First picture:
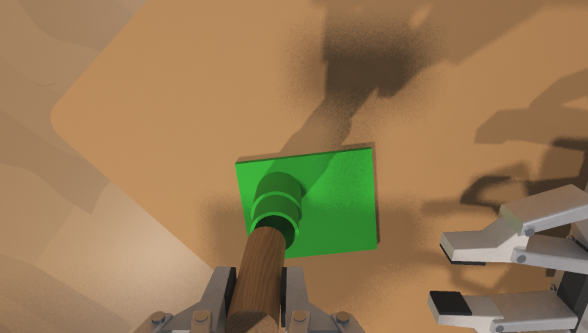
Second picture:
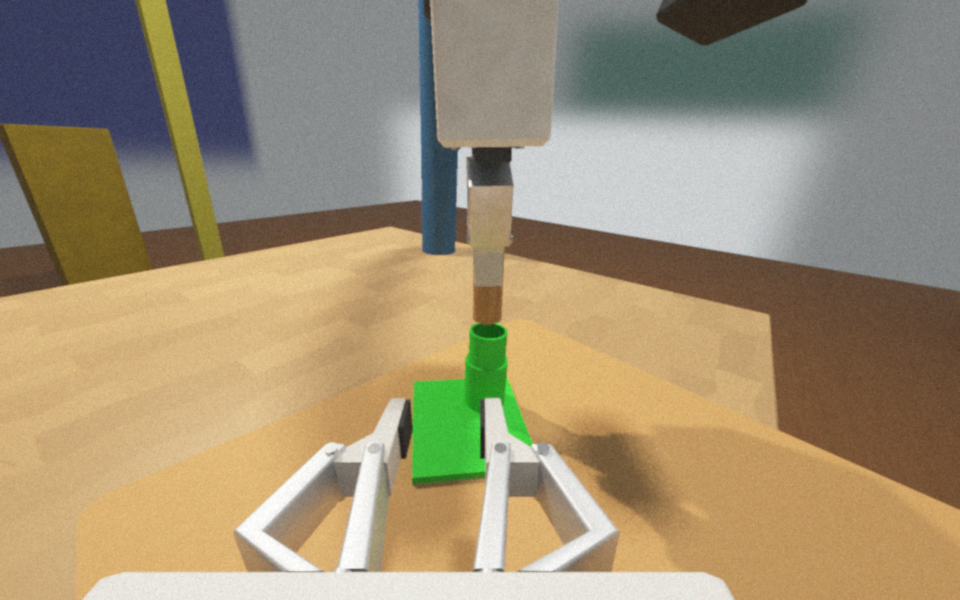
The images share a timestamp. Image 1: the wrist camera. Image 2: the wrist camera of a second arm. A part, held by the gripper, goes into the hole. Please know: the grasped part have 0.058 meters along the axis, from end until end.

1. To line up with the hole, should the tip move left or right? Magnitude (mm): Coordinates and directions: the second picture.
Right, 1.6 mm
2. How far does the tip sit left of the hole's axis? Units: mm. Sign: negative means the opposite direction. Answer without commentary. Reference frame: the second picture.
1.6
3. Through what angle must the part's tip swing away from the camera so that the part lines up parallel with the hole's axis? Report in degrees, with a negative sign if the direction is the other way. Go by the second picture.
1
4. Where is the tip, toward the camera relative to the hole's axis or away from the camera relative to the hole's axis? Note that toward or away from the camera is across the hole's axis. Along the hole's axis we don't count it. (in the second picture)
Away
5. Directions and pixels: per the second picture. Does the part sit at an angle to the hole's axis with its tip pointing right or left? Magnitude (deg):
Right, 2°
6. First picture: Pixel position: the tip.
(266, 243)
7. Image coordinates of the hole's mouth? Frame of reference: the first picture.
(274, 234)
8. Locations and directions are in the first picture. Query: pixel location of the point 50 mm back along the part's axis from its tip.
(254, 314)
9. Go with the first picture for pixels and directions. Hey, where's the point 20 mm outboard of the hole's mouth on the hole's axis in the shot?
(272, 254)
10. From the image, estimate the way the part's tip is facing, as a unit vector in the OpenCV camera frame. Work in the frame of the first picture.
[0.02, -0.35, 0.94]
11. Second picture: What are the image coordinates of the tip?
(487, 318)
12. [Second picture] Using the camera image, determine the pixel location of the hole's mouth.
(488, 330)
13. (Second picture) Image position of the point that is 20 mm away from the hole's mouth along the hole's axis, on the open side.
(490, 303)
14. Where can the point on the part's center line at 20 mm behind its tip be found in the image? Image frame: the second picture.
(487, 290)
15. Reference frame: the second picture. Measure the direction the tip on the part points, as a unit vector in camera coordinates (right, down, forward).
[-0.02, 0.93, 0.37]
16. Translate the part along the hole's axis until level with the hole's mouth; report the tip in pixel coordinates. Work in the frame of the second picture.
(486, 327)
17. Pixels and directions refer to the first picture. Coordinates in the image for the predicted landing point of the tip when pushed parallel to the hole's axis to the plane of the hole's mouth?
(267, 236)
